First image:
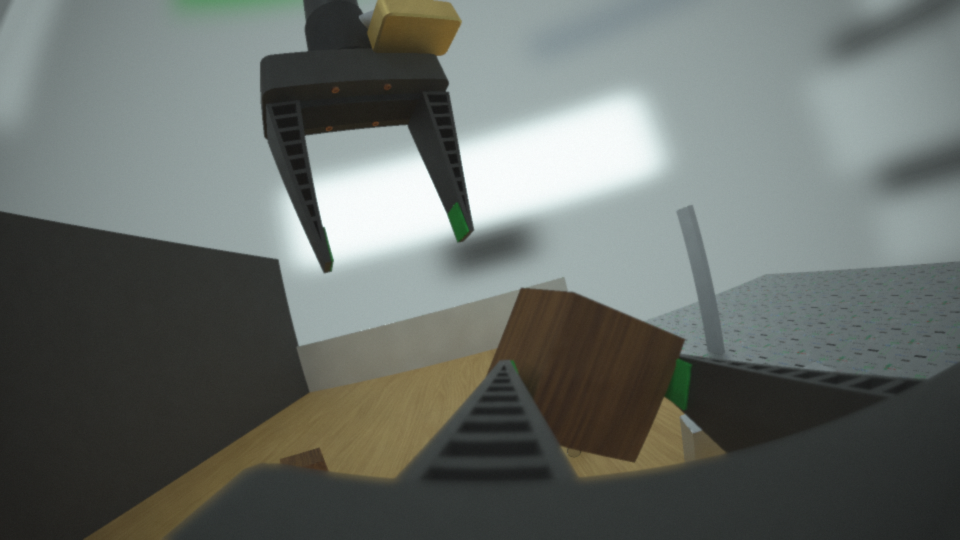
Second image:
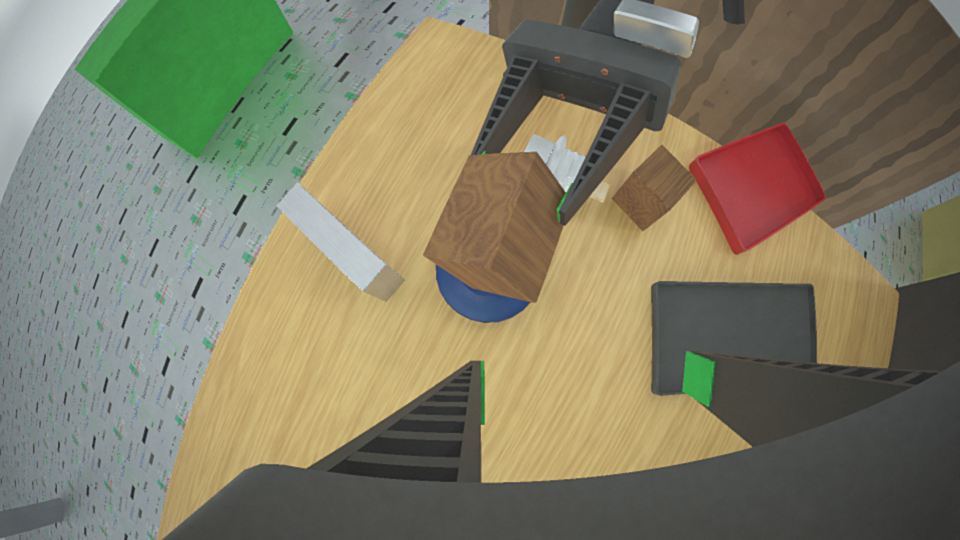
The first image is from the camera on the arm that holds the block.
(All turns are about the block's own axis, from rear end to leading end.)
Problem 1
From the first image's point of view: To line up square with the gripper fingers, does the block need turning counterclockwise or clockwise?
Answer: Counterclockwise

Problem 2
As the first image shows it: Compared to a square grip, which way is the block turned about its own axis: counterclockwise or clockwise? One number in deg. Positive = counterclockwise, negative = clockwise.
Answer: -22

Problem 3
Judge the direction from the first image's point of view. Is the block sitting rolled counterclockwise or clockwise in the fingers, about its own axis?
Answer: Clockwise
